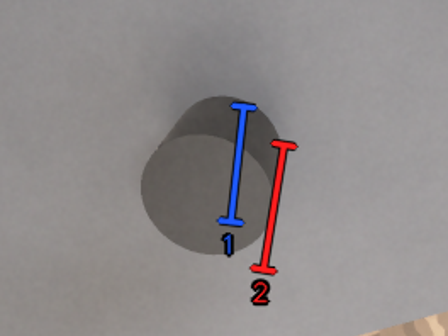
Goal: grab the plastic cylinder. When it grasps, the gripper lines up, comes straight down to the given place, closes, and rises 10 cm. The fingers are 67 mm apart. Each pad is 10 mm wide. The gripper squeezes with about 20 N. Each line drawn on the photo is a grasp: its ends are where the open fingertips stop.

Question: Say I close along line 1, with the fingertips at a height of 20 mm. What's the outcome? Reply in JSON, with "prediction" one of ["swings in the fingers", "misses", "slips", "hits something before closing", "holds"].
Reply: {"prediction": "holds"}
